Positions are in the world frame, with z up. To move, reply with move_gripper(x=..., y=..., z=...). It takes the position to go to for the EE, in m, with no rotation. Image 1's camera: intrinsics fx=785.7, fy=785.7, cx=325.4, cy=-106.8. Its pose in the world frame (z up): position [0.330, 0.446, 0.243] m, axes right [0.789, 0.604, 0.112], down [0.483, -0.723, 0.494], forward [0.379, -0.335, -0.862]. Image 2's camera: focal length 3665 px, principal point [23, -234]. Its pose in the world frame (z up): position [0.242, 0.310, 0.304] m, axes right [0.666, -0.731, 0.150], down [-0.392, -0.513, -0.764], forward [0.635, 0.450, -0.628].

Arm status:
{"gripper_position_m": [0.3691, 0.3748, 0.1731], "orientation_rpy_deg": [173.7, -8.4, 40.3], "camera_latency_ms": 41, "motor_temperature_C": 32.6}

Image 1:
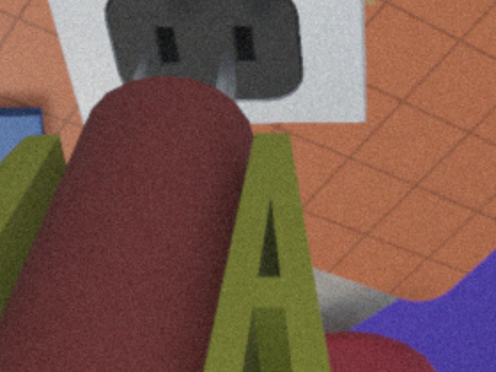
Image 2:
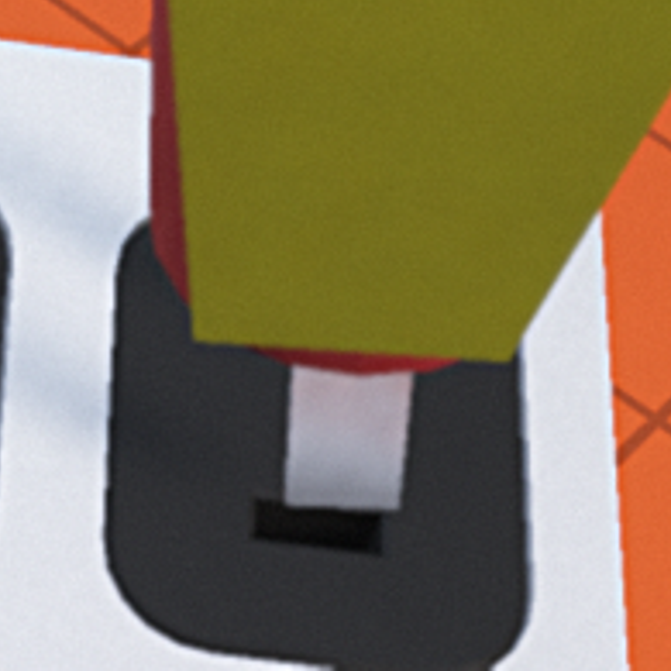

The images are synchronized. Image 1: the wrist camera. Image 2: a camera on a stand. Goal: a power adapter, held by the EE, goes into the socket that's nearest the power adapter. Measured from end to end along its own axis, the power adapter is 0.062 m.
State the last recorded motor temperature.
32.6 C
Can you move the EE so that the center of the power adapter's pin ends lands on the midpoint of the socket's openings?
move_gripper(x=0.3708, y=0.3765, z=0.1683)
